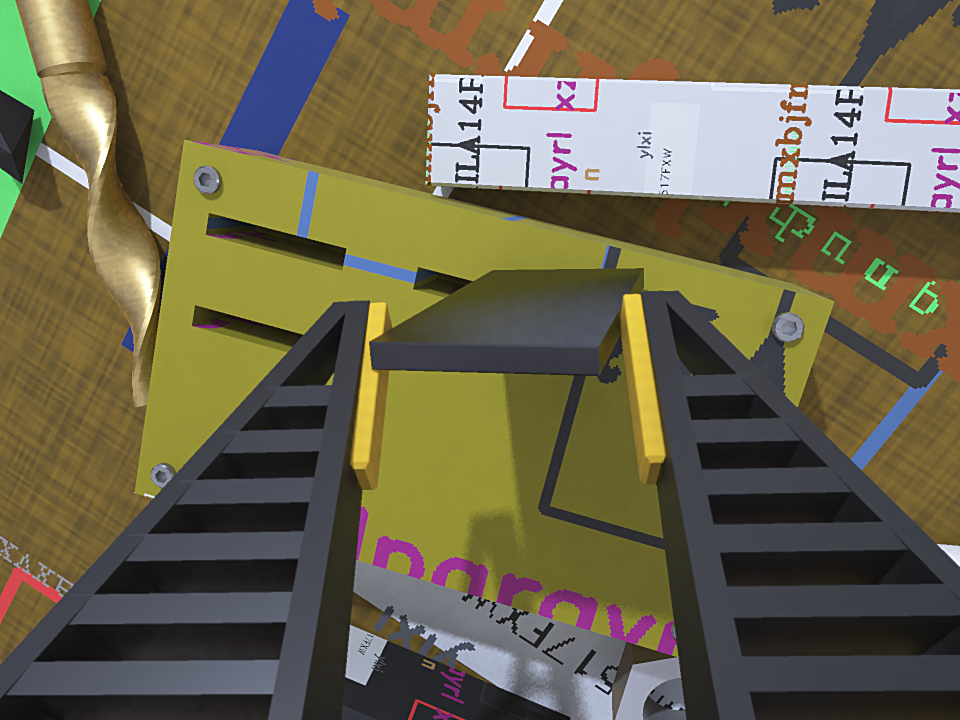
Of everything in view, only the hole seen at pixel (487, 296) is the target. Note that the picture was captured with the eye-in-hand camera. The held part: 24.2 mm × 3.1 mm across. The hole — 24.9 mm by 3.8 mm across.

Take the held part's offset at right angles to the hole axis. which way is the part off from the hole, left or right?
right
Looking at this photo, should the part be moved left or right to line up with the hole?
It should be moved left.
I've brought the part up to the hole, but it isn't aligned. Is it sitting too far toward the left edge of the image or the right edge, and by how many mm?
The right edge, 13 mm
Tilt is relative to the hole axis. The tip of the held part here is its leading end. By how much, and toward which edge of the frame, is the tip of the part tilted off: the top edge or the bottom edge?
4.2° toward the top edge
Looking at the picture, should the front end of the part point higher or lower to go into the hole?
lower
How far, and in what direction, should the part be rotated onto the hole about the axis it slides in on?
15.9 degrees clockwise
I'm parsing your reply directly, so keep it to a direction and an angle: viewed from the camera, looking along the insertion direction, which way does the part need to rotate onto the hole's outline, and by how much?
clockwise 15.9°
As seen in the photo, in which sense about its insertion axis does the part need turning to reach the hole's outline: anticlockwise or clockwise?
clockwise
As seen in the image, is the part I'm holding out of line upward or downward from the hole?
upward
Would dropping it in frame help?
Yes
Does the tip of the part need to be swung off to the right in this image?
No.
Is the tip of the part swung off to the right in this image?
Yes.
